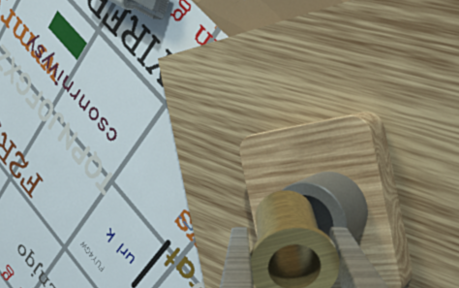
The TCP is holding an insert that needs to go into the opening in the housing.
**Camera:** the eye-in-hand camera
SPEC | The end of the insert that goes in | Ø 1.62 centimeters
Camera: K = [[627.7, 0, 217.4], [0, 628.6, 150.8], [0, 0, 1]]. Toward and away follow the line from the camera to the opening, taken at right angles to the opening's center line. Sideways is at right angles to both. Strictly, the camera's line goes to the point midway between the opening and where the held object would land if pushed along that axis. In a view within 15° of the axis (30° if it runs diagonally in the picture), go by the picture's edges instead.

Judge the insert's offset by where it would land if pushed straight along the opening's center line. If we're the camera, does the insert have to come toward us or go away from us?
away from us
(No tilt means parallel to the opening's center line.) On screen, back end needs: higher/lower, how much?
Higher, 29°
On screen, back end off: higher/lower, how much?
Lower, 29°
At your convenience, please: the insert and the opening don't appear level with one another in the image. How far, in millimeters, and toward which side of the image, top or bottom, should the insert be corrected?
Toward the bottom, 5 mm
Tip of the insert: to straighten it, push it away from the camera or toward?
Toward
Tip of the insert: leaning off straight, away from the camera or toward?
Away
